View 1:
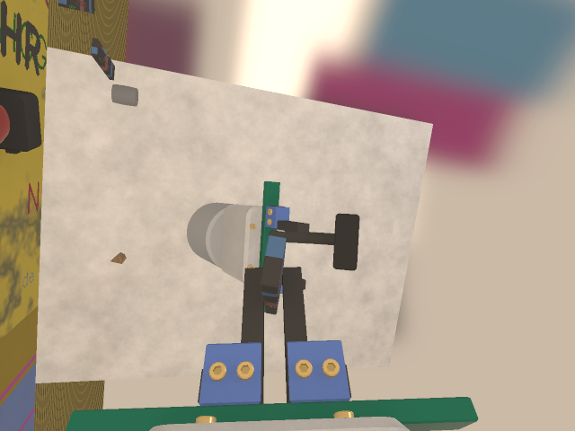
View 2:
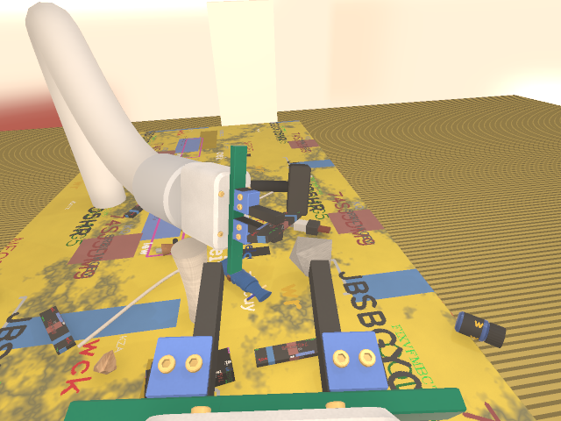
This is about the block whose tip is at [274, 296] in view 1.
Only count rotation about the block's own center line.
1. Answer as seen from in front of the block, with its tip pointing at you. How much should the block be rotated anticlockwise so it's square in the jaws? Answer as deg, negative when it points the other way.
-11

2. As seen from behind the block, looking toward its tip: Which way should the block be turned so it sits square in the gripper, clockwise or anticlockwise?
Anticlockwise

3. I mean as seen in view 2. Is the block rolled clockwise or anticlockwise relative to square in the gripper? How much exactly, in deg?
11° anticlockwise

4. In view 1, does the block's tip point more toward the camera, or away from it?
Away

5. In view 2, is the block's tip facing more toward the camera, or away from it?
Toward

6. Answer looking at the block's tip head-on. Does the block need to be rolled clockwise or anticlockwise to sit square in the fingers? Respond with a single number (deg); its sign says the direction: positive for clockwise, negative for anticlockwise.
11
